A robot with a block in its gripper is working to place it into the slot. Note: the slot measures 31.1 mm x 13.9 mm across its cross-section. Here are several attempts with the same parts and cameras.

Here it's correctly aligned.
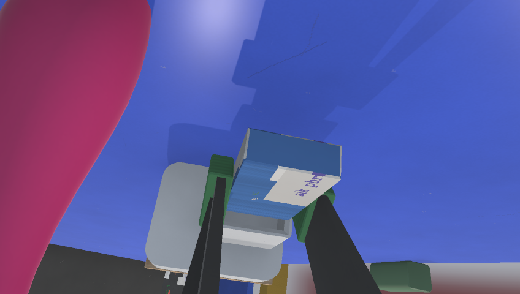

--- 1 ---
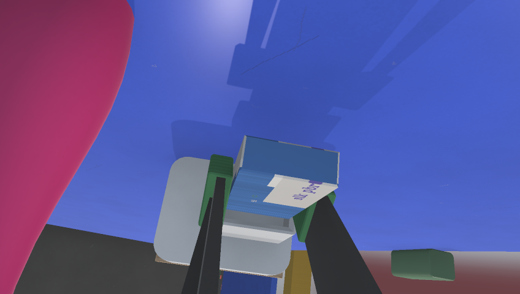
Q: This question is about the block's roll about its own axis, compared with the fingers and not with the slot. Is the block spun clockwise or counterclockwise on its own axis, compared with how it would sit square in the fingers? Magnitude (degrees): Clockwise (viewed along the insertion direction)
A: 0°

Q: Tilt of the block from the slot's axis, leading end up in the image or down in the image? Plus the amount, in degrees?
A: 0°

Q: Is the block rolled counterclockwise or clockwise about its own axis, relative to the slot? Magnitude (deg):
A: 0°
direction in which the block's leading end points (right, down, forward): [-0.17, 0.35, 0.92]

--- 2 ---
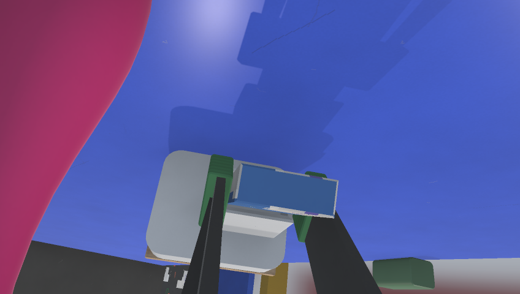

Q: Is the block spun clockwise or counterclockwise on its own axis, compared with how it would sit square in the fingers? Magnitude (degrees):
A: 0°

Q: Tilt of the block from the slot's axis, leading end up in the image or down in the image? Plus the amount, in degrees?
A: 14° up

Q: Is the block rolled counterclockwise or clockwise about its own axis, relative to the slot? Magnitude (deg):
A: 0°
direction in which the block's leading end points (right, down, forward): [-0.14, 0.17, 0.97]

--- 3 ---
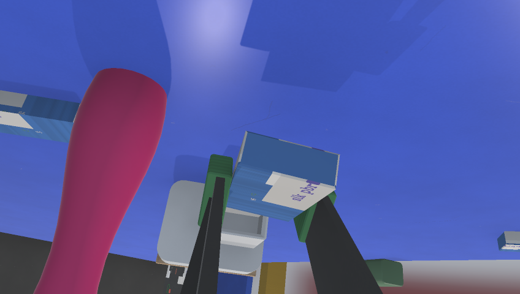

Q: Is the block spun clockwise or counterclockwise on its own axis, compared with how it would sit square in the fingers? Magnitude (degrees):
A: 4° clockwise

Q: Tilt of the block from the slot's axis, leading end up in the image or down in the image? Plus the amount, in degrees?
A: 2° up

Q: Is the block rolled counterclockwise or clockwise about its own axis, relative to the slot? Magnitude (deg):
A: 4° clockwise
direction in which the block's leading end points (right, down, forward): [-0.16, 0.36, 0.92]

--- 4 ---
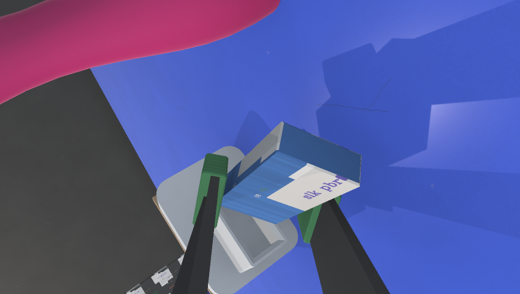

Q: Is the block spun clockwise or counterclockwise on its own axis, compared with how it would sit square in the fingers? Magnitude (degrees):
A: 5° clockwise

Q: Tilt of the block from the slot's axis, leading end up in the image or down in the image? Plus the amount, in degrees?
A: 1° down

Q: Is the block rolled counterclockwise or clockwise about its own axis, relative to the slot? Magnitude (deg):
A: 42° counterclockwise
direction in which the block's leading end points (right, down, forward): [-0.40, 0.39, 0.83]

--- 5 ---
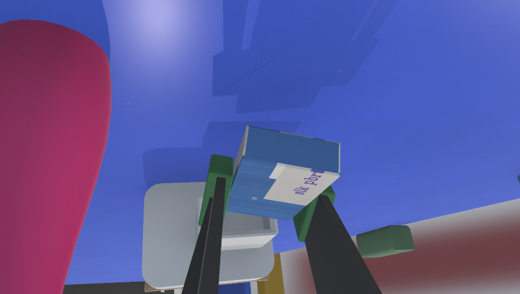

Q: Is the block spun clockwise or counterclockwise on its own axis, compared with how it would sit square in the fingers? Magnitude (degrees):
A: 0°

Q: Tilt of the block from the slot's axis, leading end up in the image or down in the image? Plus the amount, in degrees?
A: 0°

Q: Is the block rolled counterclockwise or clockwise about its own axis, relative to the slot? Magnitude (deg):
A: 12° clockwise
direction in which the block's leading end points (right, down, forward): [-0.18, 0.42, 0.89]

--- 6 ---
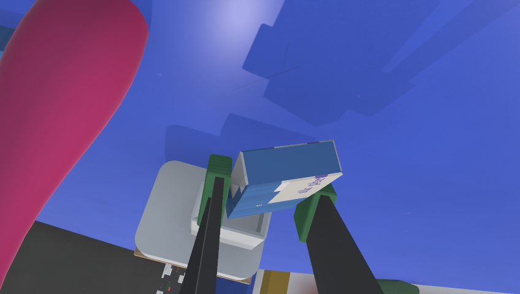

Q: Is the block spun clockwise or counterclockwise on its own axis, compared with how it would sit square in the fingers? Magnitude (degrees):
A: 18° counterclockwise

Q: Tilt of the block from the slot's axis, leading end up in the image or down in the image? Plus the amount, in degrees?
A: 4° up

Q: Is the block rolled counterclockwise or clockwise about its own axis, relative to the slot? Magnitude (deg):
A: 24° counterclockwise
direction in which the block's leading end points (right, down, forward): [-0.17, 0.34, 0.92]
